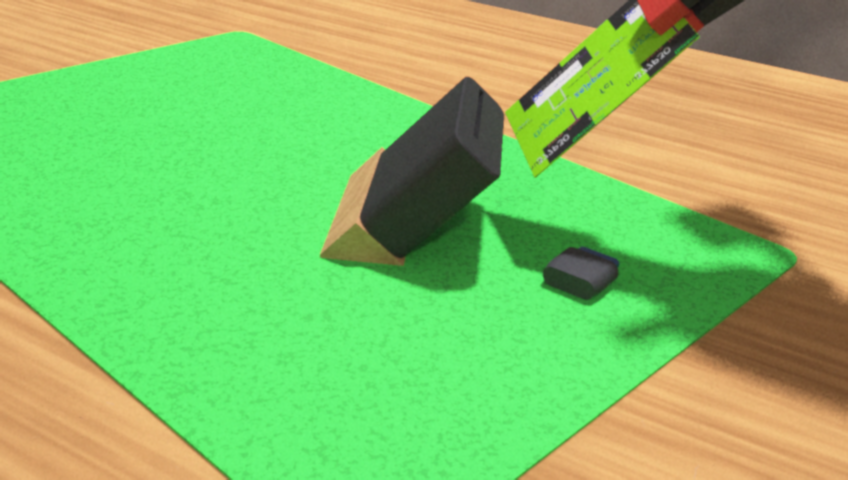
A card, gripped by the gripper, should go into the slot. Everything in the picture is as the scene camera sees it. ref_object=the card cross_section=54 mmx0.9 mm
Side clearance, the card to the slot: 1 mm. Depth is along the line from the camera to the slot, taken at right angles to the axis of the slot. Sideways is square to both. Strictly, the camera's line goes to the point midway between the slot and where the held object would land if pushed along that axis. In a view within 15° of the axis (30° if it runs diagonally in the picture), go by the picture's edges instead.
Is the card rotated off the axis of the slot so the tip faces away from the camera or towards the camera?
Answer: Towards

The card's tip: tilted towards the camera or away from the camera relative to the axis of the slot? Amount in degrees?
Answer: 4 degrees towards

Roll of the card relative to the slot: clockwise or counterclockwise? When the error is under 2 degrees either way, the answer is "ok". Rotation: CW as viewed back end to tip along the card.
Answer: Counterclockwise

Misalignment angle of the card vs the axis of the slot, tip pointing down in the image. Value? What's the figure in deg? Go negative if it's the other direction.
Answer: 1

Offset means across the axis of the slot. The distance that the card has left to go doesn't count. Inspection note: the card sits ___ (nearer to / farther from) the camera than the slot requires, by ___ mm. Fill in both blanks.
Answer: Farther from, 6 mm

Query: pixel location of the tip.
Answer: [519, 143]

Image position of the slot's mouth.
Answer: [478, 112]

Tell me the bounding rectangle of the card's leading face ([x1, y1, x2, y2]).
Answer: [505, 113, 534, 176]

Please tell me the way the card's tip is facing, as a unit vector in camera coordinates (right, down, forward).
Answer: [-0.71, 0.62, 0.34]

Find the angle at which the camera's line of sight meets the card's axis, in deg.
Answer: 78

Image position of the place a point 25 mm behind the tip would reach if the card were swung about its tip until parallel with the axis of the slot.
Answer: [562, 107]

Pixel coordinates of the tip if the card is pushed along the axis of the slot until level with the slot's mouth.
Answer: [514, 147]

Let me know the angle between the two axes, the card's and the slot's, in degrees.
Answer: 4
